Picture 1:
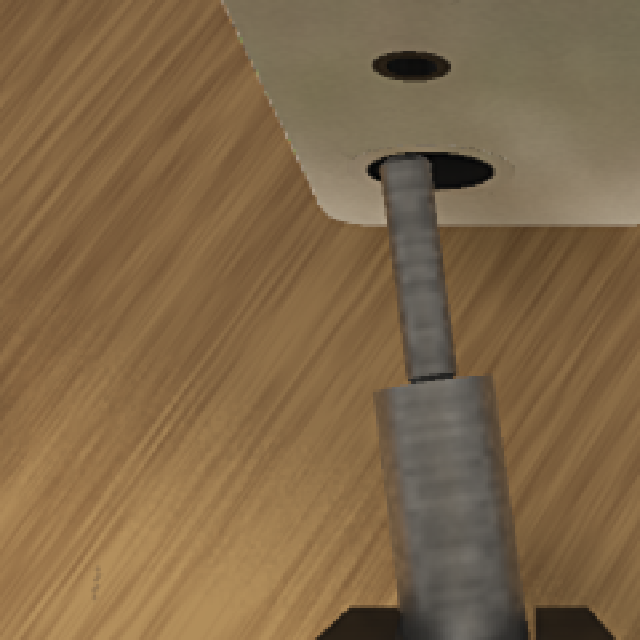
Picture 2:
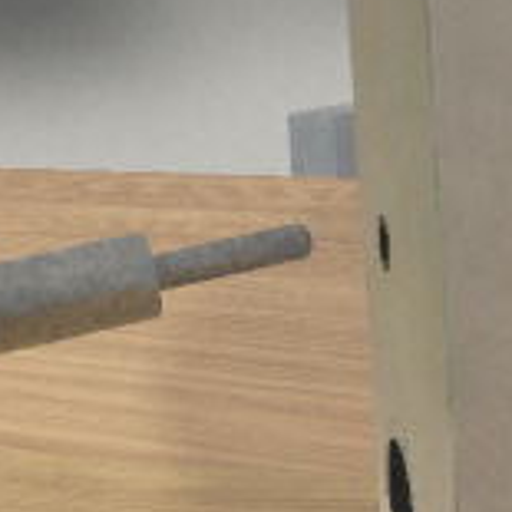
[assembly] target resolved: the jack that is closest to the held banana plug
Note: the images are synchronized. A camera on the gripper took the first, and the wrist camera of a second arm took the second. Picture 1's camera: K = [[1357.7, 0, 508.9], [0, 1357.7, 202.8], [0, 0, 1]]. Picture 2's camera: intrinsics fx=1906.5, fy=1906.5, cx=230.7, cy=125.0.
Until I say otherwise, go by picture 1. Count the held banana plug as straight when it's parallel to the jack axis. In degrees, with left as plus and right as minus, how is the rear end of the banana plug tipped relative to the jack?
-8°
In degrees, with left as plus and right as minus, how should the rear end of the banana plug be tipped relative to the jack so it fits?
+8°
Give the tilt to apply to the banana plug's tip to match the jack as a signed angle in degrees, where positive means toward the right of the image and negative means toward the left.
+8°
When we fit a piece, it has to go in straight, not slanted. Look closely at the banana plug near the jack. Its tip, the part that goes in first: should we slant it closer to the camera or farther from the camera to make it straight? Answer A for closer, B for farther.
B
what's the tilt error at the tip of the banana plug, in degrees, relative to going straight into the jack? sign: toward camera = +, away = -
+6°
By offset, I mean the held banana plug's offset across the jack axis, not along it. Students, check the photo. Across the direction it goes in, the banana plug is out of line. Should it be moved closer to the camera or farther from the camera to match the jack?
Farther
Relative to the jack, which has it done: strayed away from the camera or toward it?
toward
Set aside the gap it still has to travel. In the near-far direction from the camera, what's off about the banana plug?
It's too near the camera.
